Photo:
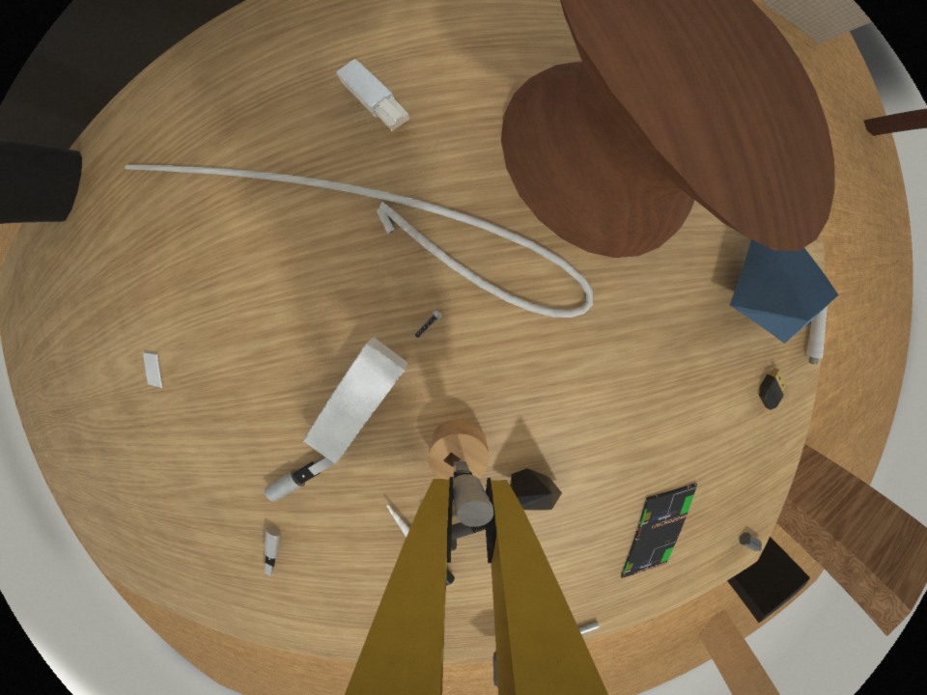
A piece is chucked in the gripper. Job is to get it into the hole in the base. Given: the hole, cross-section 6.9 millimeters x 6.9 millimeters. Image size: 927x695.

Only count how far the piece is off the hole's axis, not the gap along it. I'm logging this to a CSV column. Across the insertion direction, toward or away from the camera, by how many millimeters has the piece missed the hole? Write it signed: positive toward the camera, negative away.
-3.2

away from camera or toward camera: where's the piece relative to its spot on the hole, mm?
away from camera, 3.2 mm

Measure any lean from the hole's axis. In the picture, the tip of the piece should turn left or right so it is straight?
right

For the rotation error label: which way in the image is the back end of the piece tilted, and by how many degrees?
Right, 3°

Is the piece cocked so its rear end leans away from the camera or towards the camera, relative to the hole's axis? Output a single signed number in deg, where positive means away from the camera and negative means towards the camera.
-20

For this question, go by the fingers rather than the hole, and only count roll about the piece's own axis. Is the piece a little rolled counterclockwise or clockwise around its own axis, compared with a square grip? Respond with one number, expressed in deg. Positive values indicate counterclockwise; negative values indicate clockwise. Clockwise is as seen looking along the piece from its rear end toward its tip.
1
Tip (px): (460, 466)
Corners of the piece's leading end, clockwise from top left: (454, 461), (465, 461), (465, 472), (454, 472)
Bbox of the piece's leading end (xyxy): [454, 461, 465, 472]
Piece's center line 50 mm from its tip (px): (469, 496)
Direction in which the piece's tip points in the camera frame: [-0.08, 0.13, 0.99]
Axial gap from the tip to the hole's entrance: 2.1 mm
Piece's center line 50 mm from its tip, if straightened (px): (462, 533)
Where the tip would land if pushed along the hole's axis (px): (460, 464)
